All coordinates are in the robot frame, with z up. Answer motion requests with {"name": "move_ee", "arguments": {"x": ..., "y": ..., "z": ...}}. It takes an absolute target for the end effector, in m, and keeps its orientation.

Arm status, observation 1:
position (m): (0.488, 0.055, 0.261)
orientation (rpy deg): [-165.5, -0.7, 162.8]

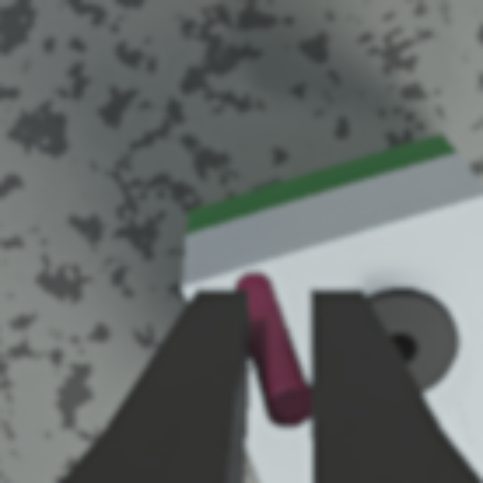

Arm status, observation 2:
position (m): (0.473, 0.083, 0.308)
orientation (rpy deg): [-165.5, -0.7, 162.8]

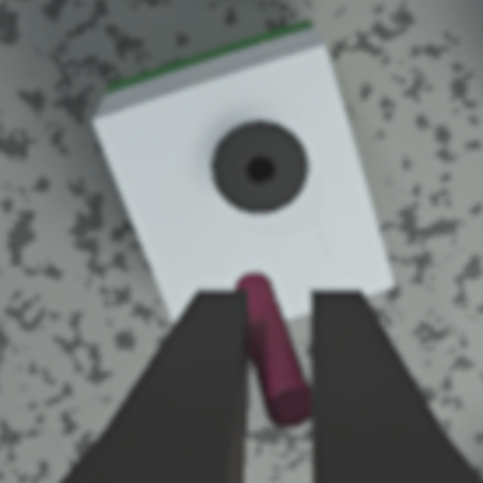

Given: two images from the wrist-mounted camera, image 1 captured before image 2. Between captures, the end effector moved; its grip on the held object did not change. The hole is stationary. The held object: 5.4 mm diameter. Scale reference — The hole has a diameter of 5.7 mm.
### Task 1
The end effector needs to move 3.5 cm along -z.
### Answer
{"name": "move_ee", "arguments": {"x": 0.473, "y": 0.083, "z": 0.273}}
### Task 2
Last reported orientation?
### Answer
[-165.5, -0.7, 162.8]
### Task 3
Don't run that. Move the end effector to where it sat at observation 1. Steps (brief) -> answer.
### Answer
Now at (0.473, 0.083, 0.308)
Move by (0.015, -0.028, -0.047)
x: 0.473 + 0.015 = 0.488
y: 0.083 - 0.028 = 0.055
z: 0.308 - 0.047 = 0.261
So: {"name": "move_ee", "arguments": {"x": 0.488, "y": 0.055, "z": 0.261}}
